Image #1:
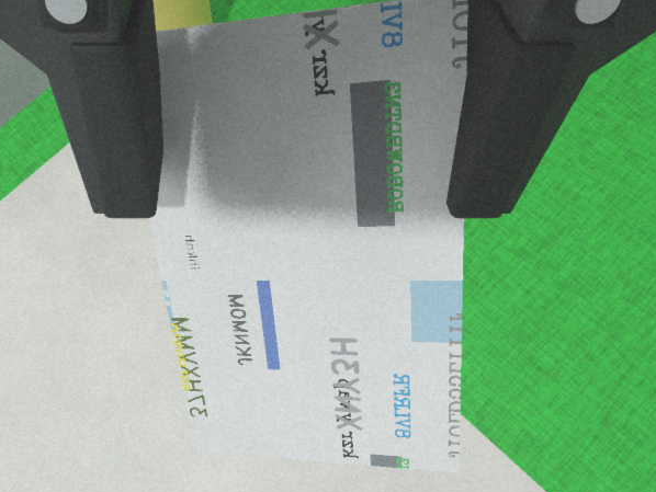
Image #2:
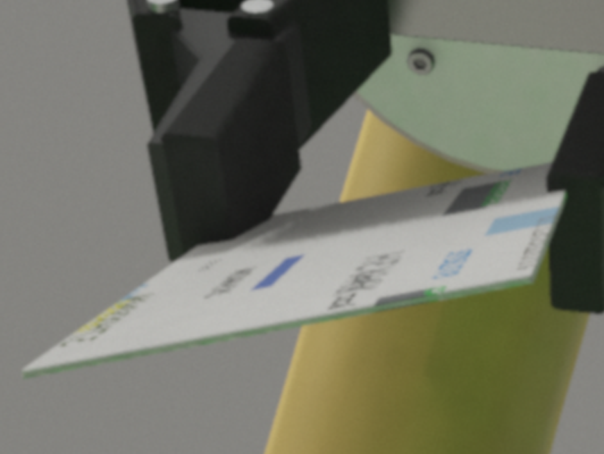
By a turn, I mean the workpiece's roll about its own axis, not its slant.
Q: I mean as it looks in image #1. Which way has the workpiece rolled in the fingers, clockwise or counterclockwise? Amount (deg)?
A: Clockwise, 15 degrees
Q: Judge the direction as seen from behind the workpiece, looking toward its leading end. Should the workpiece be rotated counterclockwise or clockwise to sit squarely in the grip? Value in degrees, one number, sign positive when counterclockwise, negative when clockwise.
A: 15
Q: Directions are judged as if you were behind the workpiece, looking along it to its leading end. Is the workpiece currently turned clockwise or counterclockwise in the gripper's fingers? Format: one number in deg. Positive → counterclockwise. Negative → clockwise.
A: -15
